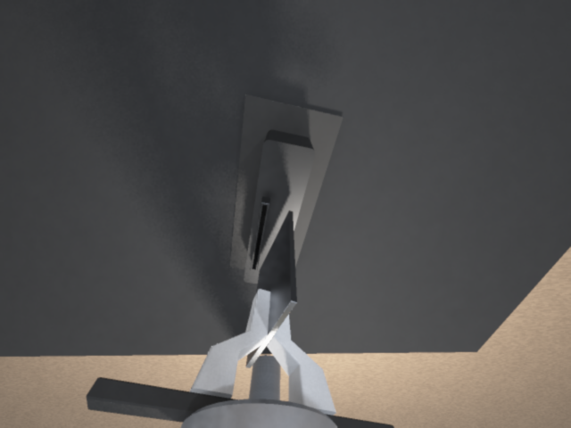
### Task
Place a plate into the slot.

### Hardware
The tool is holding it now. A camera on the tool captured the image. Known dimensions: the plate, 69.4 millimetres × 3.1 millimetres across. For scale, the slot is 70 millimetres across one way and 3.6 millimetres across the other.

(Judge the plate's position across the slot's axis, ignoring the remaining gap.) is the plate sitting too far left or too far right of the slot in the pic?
too far right

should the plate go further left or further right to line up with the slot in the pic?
further left

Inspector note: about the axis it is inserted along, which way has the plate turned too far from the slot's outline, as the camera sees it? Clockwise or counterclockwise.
clockwise
